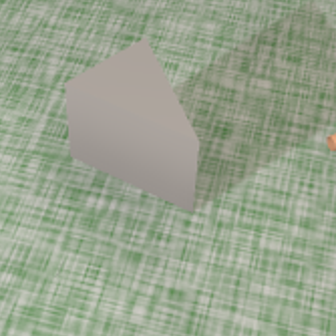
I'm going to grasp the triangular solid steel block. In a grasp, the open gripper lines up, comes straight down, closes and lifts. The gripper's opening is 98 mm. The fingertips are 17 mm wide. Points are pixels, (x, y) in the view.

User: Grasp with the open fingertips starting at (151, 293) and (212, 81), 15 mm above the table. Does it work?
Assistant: Yes.
